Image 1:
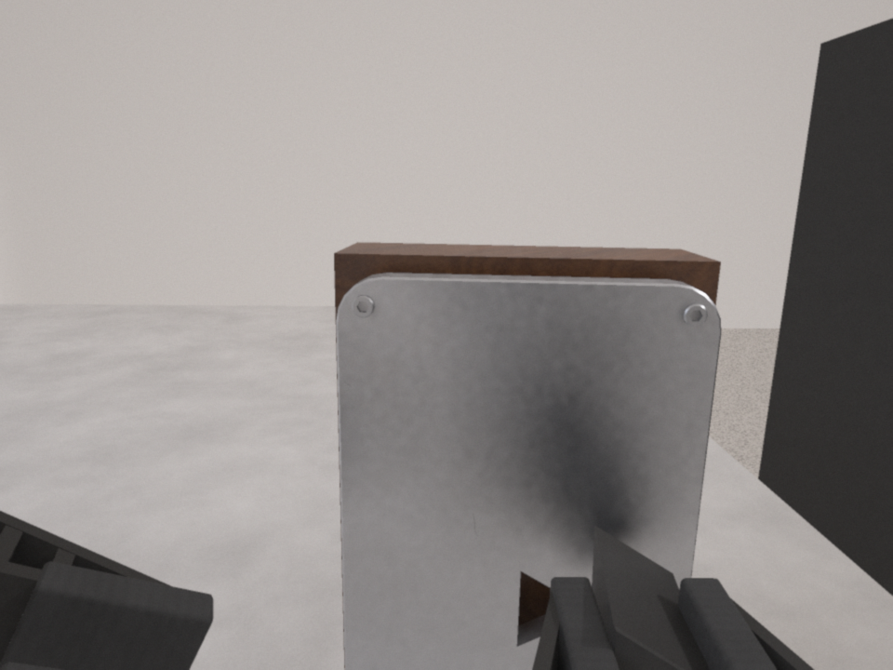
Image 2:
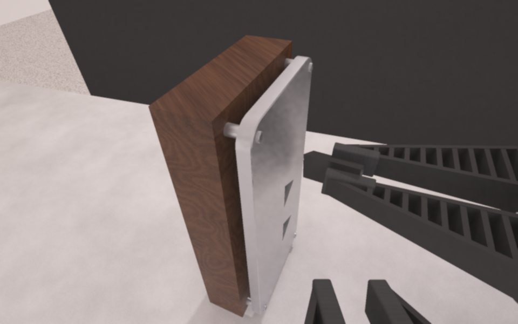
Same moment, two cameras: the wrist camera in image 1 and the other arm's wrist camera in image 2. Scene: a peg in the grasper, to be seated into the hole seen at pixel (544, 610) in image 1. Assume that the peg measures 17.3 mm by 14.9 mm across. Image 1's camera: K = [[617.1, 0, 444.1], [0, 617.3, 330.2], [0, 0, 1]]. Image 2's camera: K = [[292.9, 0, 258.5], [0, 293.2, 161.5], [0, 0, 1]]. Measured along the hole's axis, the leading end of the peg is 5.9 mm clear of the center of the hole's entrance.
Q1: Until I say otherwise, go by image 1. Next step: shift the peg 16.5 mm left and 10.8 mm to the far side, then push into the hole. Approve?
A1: Not yet. Tilt the peg's rear end 4.2 deg right and 3.9 deg to the far side, pivoting on its tip. Then make that move, and guide it straight in.
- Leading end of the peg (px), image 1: (618, 567)
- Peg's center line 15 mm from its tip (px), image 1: (630, 616)
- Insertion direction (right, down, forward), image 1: [0.06, -0.23, 0.97]
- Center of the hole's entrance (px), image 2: (287, 191)
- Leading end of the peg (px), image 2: (306, 160)
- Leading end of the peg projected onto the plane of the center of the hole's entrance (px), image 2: (296, 157)
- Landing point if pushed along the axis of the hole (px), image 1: (612, 550)

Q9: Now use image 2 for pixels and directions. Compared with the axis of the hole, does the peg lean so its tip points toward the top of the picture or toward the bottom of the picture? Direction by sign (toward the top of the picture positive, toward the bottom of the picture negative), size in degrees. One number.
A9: 1.7

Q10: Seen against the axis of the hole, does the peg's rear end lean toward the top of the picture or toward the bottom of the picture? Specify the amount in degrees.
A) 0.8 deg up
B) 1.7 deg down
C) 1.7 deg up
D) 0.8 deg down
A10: B
